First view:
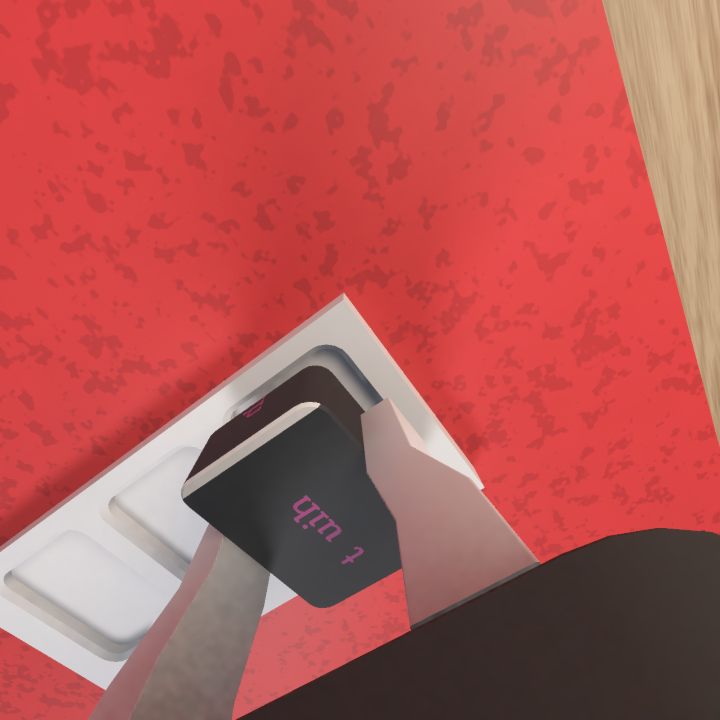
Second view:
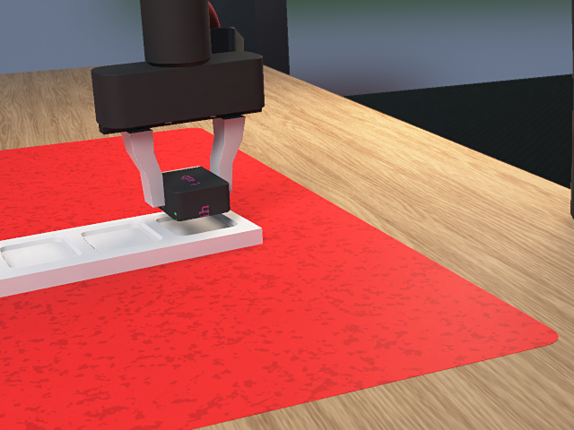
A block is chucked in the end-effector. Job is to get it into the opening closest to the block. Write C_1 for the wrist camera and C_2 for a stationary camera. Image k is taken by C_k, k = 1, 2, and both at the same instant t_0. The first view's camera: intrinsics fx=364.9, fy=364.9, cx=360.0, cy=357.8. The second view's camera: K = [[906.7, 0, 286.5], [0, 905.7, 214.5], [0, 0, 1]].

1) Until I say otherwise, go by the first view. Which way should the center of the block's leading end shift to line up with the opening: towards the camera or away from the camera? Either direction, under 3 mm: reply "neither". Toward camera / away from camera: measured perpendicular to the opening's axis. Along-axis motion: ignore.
neither
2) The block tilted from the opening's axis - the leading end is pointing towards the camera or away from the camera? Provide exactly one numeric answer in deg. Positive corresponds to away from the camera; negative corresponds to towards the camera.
-2
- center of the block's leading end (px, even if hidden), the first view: [321, 465]
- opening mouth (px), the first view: [330, 447]
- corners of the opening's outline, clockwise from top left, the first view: [220, 421], [330, 343], [432, 470], [330, 531]
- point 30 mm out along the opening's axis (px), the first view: [326, 513]
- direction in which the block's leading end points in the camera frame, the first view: [-0.06, -0.38, 0.92]
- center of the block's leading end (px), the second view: [190, 206]
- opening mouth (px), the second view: [194, 220]
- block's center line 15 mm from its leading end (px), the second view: [189, 187]
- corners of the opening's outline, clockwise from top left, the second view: [153, 216], [207, 206], [237, 224], [180, 236]
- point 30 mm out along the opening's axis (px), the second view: [191, 181]
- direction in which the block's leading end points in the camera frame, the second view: [0.04, 0.95, 0.32]
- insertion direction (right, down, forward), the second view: [0.05, 0.96, 0.29]
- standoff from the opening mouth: 11 mm
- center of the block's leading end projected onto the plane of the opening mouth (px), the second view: [191, 220]
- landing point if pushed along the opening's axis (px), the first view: [323, 445]
